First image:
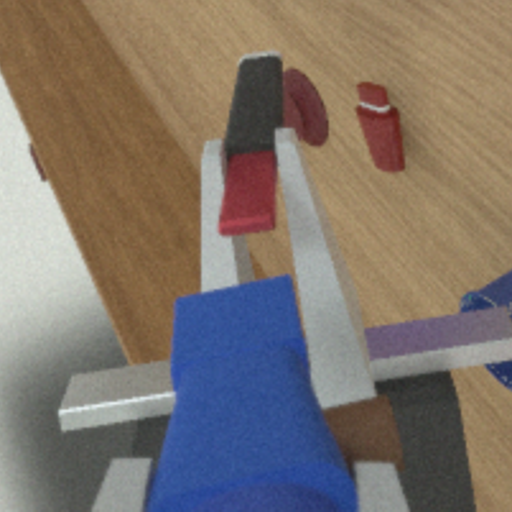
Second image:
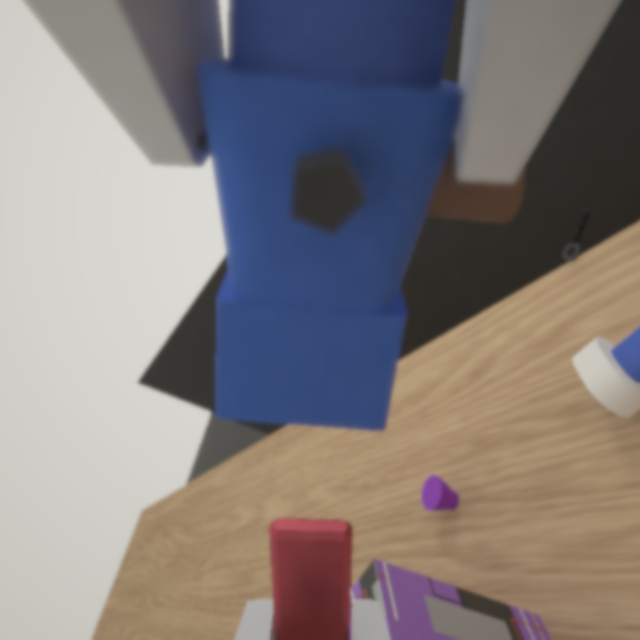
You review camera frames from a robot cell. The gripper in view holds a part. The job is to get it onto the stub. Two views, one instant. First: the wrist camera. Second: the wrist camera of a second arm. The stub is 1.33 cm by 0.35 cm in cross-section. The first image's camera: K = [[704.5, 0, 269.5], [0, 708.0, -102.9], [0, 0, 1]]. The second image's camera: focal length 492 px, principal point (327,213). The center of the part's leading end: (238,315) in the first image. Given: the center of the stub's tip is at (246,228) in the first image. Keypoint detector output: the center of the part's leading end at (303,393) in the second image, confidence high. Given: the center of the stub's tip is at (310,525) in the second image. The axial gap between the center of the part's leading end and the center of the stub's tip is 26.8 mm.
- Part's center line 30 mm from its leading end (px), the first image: (247,455)
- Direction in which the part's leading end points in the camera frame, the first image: [-0.09, -0.06, 0.99]
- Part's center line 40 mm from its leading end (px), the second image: (332,90)
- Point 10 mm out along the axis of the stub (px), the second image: (310,476)
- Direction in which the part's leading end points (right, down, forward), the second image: [-0.09, 0.92, 0.37]
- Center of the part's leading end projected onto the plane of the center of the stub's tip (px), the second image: (305,537)
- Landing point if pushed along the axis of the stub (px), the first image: (245,237)

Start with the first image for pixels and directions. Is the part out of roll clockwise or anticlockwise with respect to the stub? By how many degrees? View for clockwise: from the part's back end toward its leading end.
Anticlockwise, 1 deg

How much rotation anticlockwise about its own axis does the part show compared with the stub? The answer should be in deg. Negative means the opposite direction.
1

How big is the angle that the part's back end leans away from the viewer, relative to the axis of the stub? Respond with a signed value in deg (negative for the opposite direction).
0

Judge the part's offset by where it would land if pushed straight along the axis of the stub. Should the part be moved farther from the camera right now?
No

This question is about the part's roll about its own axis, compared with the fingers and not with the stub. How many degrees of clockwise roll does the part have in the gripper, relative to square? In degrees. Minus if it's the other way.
-10

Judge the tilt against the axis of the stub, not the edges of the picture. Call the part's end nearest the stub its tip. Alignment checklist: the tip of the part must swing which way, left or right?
right

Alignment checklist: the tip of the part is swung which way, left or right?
left
